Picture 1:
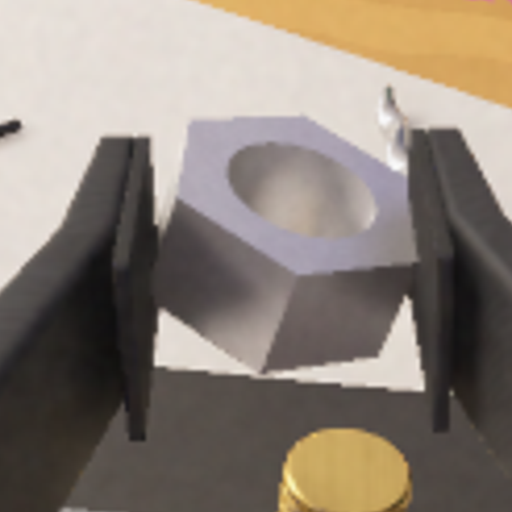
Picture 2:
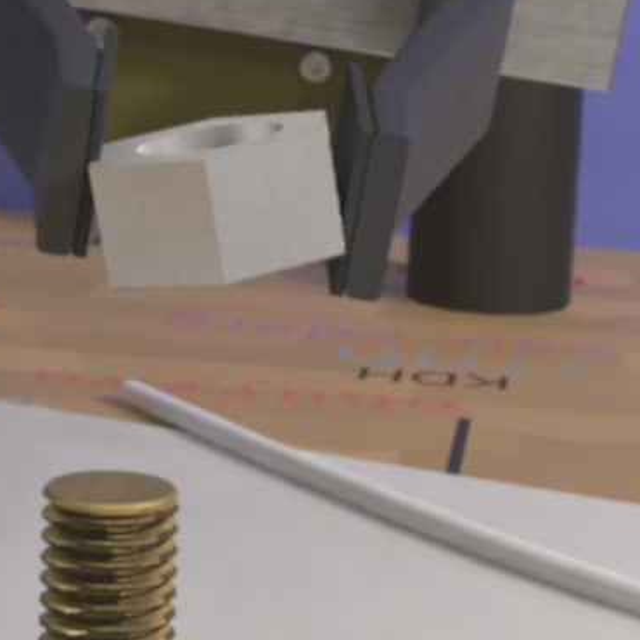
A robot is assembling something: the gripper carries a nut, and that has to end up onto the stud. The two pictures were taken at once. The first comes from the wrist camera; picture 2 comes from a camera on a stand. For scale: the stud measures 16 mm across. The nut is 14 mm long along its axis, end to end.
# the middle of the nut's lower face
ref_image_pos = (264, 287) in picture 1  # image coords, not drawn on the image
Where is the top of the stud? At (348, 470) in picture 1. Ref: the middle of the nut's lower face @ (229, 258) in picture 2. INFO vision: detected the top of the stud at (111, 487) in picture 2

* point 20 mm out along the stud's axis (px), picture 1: (370, 348)
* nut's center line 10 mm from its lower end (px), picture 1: (291, 215)
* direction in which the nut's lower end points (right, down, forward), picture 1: [-0.31, 0.81, 0.50]
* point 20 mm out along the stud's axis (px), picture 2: (115, 314)
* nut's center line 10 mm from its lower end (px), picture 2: (214, 170)
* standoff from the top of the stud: 27 mm
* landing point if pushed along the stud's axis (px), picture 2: (220, 493)
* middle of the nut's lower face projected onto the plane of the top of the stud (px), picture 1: (246, 458)
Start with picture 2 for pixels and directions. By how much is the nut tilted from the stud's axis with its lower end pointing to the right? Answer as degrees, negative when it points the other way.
11.5
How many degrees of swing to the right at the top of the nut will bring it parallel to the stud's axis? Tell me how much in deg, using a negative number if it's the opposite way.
11.5
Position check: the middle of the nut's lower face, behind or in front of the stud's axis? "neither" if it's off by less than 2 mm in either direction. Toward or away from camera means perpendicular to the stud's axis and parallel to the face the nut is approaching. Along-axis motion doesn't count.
neither
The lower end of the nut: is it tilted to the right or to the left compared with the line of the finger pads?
right
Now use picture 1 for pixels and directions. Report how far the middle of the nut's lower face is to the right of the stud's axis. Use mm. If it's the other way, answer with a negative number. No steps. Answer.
-12
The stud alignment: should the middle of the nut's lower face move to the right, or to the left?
right
